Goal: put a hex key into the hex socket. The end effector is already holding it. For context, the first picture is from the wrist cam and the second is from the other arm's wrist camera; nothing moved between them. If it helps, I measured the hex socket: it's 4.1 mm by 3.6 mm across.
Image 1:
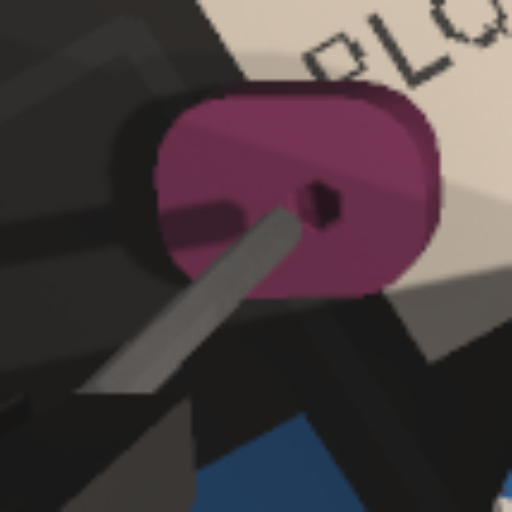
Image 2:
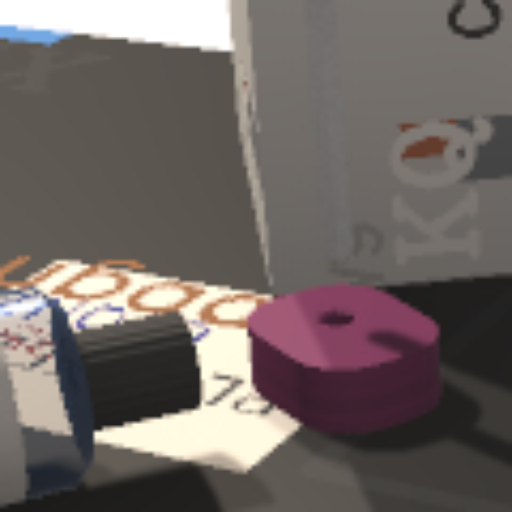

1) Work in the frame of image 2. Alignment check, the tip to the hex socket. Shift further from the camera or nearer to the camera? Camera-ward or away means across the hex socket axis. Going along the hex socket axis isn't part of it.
Further
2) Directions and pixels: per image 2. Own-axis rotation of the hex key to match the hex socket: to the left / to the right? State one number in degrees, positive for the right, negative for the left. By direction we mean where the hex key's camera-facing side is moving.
0.0
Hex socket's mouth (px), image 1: (315, 206)
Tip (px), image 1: (281, 227)
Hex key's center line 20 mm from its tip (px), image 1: (218, 289)
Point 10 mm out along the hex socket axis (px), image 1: (288, 235)
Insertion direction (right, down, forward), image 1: [0.01, -0.24, 0.97]
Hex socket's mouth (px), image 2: (337, 317)
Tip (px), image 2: (338, 256)
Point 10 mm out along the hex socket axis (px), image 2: (332, 232)
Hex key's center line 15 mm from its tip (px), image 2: (328, 124)
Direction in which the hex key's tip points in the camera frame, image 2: [0.05, 0.90, 0.44]
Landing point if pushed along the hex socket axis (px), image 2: (342, 320)
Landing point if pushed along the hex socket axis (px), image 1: (302, 206)
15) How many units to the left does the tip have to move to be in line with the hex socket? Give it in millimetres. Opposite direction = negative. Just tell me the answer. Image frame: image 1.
-1.1
